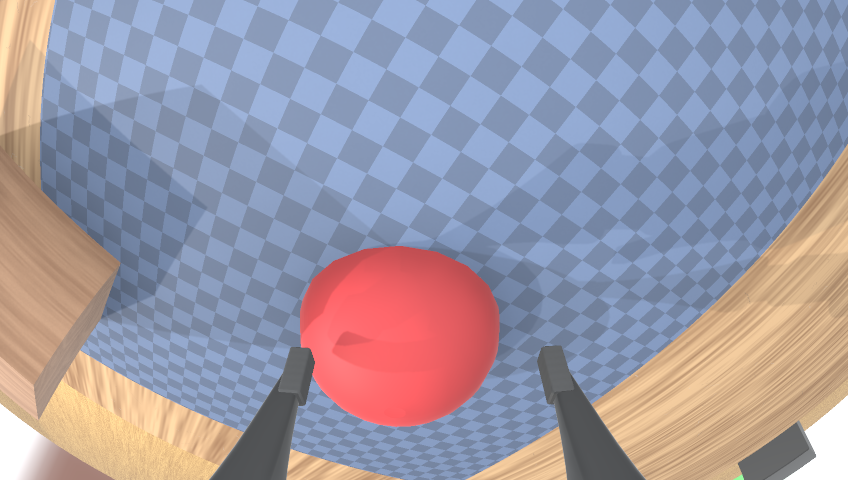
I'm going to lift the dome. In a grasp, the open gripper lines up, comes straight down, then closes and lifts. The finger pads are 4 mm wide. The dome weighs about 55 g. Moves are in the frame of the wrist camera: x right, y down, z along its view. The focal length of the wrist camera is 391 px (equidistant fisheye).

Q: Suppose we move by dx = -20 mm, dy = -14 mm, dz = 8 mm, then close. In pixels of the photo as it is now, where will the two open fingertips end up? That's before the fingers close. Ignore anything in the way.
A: (256, 296) and (464, 299)

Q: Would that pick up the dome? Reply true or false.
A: false

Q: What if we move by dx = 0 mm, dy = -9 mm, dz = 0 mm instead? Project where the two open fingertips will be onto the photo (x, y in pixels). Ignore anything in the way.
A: (311, 322) and (540, 321)

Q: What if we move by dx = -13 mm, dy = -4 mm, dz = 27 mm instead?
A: (298, 318) and (479, 319)

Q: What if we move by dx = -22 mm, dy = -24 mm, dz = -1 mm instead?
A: (234, 264) and (457, 264)

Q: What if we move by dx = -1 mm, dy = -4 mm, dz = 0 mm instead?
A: (309, 339) and (536, 338)

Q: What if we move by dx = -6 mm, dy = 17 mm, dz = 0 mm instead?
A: (296, 409) and (512, 412)
